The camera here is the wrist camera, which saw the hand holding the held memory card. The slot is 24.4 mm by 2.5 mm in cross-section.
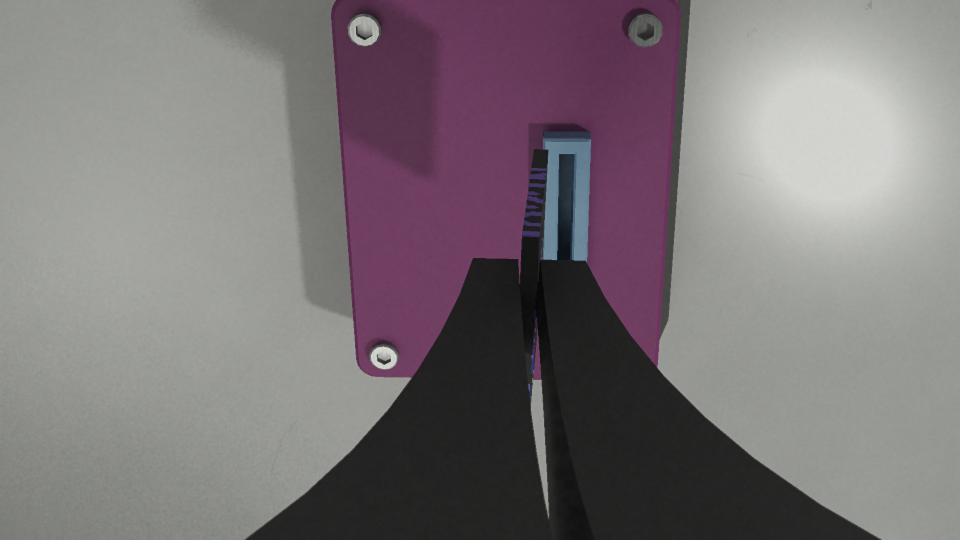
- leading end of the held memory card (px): [537, 226]
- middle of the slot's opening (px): [565, 223]
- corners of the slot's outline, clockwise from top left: [559, 154], [574, 154], [571, 288], [556, 288]
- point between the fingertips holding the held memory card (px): [527, 286]
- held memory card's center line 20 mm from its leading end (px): [530, 283]
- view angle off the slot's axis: 24.4°
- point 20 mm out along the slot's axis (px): [566, 278]
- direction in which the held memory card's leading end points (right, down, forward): [0.09, -0.42, 0.90]
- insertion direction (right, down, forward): [0.06, -0.45, 0.89]
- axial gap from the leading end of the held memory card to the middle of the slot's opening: 19.0 mm
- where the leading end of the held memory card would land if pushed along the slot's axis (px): [538, 177]
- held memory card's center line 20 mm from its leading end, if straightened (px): [535, 288]
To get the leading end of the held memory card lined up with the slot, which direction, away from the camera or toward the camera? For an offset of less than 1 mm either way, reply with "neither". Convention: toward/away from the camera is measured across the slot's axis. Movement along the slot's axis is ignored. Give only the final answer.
away
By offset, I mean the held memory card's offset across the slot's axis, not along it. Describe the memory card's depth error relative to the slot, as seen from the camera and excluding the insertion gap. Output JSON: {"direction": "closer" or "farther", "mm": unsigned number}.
{"direction": "closer", "mm": 8.2}
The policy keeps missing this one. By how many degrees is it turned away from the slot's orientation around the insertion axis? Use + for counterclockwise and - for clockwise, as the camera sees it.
-2.1°
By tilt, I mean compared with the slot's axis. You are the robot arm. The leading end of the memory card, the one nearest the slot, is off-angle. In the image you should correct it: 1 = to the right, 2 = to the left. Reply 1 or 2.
2
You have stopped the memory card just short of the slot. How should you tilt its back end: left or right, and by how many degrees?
Right, 1.7°
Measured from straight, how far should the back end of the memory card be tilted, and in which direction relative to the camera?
2.0°, away from the camera
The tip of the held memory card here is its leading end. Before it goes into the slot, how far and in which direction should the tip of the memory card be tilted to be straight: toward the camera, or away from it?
2.0° toward the camera
